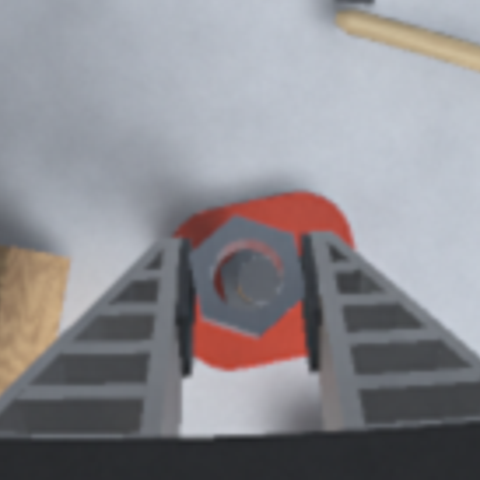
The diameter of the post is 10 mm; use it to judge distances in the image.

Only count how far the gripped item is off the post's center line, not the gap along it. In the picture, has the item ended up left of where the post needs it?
Yes

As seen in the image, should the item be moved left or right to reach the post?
Right

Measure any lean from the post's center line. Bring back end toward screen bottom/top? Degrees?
Toward screen bottom, 7°

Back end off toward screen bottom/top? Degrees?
Toward screen top, 7°

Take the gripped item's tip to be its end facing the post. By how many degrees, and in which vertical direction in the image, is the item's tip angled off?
7° down
